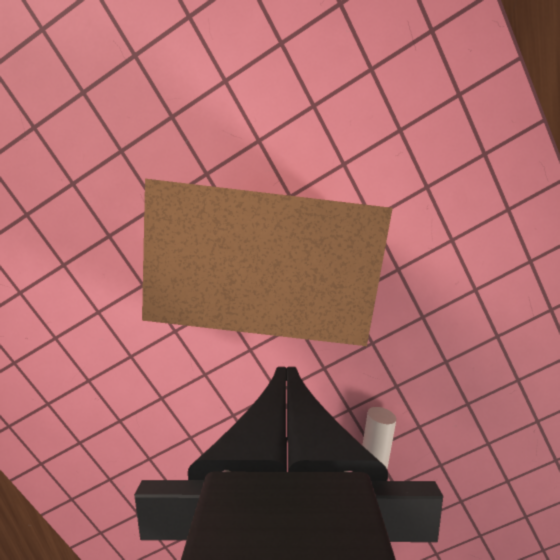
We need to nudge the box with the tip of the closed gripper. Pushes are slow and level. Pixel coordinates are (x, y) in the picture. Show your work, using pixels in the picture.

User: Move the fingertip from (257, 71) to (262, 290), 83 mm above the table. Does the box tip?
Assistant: Center of mass: (269, 247)
The push is 83 mm up, and the edge of the base is 20 mm past the center of mass.
Tipping takes table friction over about 0.2, and most tables have more.
Answer: Yes.
